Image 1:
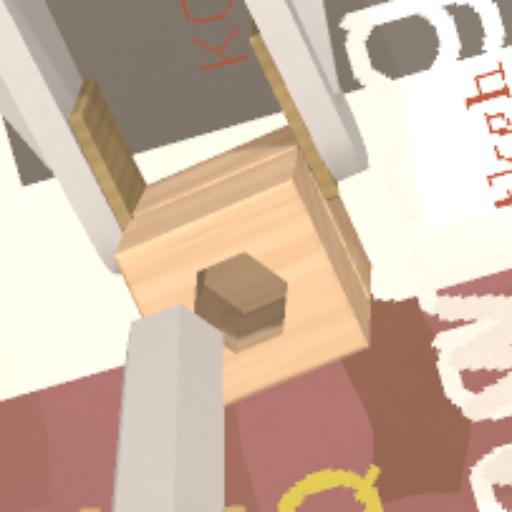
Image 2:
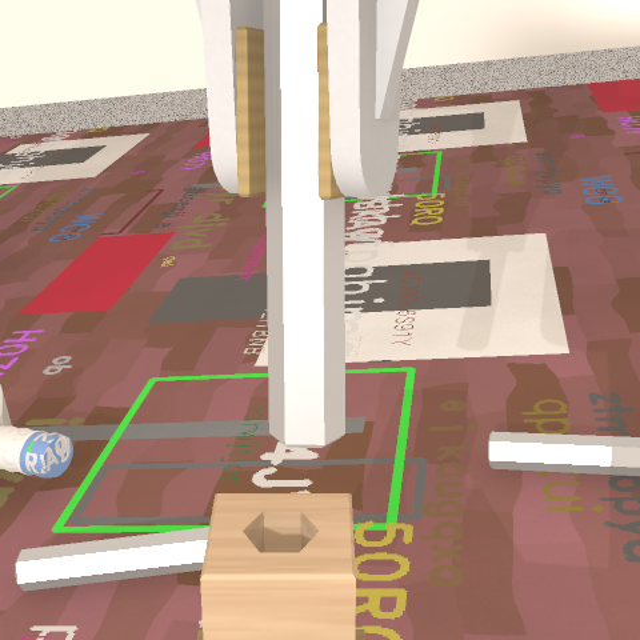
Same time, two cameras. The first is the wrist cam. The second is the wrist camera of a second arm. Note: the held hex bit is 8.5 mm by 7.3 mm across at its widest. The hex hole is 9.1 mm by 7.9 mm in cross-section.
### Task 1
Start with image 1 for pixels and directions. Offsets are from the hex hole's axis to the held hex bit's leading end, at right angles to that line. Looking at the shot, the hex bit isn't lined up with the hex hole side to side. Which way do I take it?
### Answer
Right

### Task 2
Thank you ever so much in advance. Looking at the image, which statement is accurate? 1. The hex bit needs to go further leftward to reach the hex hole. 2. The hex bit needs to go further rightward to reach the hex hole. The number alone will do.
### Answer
2

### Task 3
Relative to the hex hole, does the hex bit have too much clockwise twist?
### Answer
Yes.

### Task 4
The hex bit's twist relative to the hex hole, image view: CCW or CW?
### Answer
CW

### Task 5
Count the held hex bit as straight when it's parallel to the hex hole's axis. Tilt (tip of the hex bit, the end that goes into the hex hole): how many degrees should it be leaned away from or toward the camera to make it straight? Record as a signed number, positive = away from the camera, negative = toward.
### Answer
9°

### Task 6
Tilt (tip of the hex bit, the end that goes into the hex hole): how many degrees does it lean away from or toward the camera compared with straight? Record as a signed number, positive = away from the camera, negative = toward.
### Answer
-9°

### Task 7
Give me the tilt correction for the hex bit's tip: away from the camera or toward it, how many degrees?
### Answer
Away from the camera, 9°

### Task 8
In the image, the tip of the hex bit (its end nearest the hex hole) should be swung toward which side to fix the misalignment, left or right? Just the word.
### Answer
right
